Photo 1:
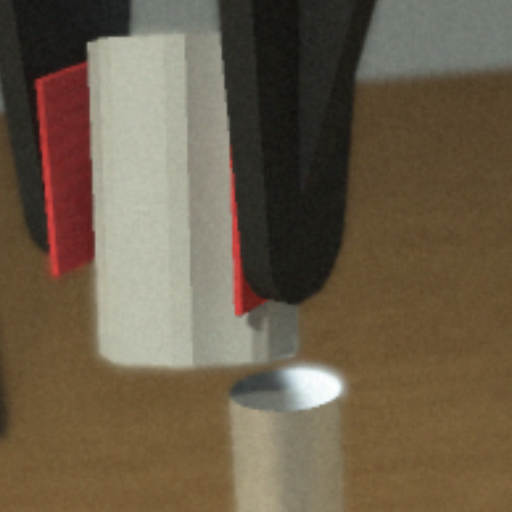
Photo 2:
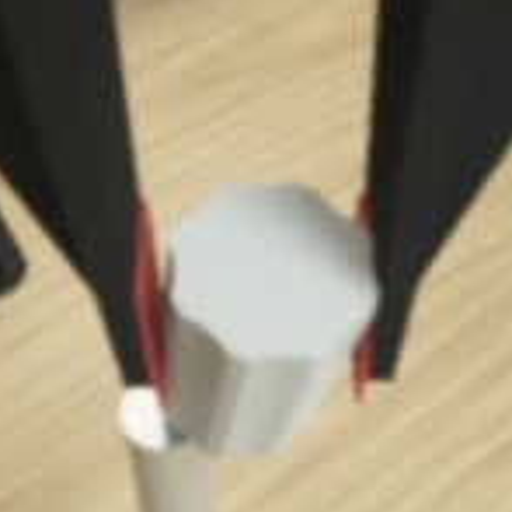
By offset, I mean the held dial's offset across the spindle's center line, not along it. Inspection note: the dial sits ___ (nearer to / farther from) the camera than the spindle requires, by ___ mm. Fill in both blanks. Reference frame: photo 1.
Farther from, 2.7 mm
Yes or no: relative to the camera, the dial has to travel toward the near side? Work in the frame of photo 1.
Yes
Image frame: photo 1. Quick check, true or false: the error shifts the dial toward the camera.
False
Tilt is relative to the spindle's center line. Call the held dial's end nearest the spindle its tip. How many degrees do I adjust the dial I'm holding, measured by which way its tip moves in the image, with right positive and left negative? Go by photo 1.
3°
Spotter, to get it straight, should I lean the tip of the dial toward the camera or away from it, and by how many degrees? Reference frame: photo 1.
Away from the camera, 14°
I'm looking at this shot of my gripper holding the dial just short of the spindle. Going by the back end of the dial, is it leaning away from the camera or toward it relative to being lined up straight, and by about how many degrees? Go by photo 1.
Away from the camera, 14°
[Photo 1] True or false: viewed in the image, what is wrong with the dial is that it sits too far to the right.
False
